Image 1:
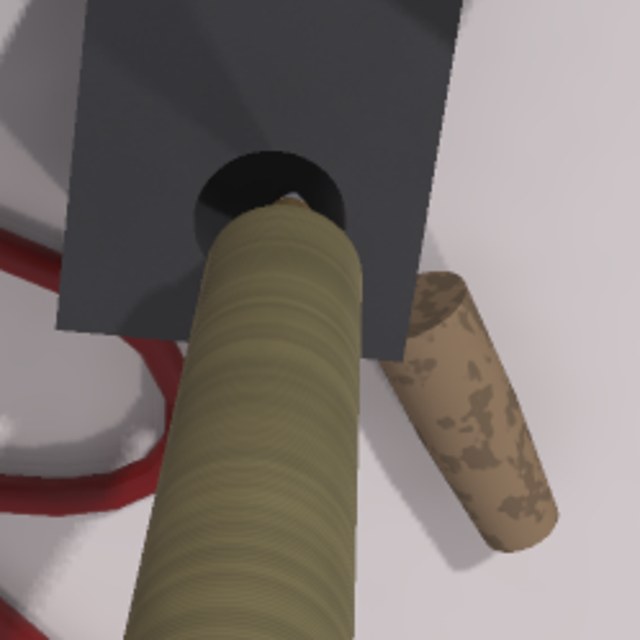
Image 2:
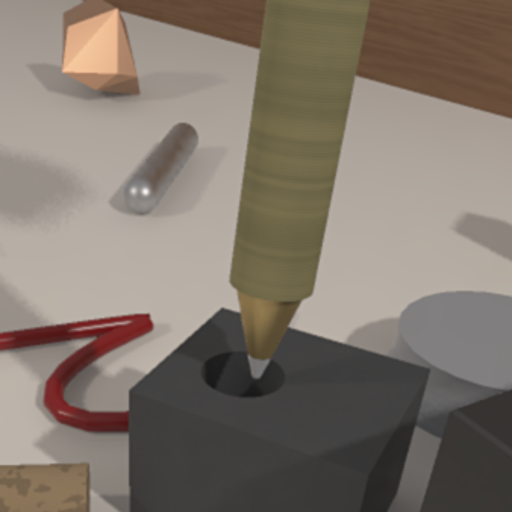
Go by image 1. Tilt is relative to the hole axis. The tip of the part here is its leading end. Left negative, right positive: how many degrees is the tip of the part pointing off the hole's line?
6°
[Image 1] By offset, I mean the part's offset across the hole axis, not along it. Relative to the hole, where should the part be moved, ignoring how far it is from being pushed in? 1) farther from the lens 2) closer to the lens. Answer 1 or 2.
1
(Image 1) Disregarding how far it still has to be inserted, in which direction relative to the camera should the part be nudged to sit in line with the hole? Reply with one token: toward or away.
away
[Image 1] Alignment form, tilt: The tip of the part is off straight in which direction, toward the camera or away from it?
The tip is off straight by 2° away from the camera.
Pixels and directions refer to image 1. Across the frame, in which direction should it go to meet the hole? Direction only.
left
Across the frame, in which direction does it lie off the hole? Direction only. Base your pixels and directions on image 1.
right
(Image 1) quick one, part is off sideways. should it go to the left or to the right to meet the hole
to the left
